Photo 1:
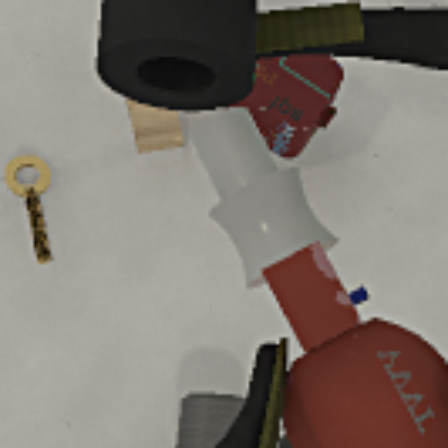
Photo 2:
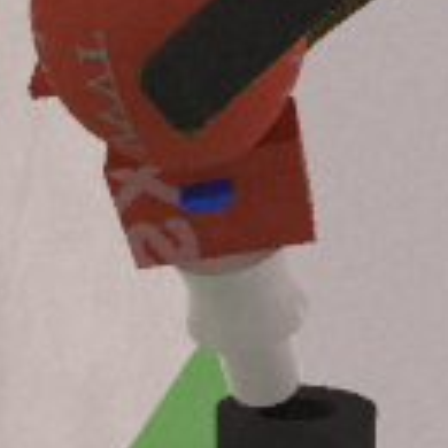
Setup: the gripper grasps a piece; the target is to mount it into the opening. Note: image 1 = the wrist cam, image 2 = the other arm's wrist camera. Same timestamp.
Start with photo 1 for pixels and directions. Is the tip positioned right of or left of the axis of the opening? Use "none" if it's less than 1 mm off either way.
Right
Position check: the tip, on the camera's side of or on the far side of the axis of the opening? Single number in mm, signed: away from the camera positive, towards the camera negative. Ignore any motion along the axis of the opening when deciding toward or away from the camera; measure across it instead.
+3
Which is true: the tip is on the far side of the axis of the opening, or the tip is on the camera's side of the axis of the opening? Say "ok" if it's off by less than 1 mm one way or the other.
Far side
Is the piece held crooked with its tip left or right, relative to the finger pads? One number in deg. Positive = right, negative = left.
-28
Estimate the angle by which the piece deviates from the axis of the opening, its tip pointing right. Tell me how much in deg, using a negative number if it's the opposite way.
-30
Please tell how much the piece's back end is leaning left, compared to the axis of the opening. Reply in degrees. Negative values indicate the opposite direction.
-30
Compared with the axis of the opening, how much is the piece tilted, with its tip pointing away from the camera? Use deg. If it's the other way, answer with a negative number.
-4
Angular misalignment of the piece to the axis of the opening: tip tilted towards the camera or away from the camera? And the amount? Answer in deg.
Towards, 4°
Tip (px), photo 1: [217, 122]
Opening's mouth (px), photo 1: [176, 77]
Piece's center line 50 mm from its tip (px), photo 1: [363, 394]
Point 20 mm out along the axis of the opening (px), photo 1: [169, 195]
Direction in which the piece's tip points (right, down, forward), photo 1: [-0.47, -0.88, 0.07]
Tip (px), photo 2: [265, 381]
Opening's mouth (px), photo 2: [295, 407]
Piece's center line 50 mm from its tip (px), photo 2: [179, 49]
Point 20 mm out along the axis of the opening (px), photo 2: [295, 276]
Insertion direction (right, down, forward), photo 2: [0.00, 0.96, 0.29]
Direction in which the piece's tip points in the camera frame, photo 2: [0.16, 0.69, 0.71]
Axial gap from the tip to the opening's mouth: 6 mm
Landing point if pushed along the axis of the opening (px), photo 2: [265, 419]
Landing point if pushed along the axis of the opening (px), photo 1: [218, 90]
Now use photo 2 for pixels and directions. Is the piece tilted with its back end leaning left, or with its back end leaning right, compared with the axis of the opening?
Left
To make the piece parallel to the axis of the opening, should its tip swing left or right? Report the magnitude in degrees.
Left, 10°
